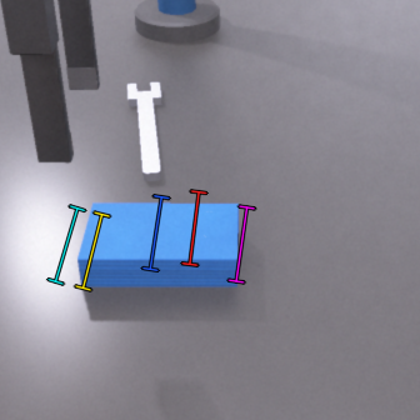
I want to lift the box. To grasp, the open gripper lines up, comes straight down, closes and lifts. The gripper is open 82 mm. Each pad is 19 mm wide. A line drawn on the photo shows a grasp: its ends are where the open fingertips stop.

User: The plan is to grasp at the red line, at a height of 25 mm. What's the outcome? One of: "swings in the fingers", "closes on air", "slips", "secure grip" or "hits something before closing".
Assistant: closes on air
